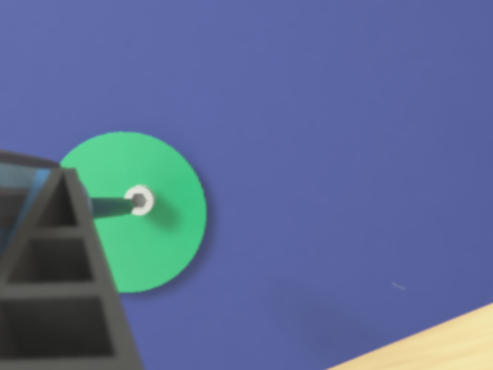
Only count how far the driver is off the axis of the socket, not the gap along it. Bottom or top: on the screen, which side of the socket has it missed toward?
top
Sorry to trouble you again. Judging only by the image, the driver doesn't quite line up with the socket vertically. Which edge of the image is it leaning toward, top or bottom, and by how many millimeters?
Top, 2 mm
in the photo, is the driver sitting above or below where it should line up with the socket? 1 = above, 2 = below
1
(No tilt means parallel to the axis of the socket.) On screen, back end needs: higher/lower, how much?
Lower, 6°
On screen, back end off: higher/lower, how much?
Higher, 6°
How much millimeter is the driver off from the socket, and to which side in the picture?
1 mm to the right
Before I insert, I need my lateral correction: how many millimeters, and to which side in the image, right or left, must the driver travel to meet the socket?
1 mm, left
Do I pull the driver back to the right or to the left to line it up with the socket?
left
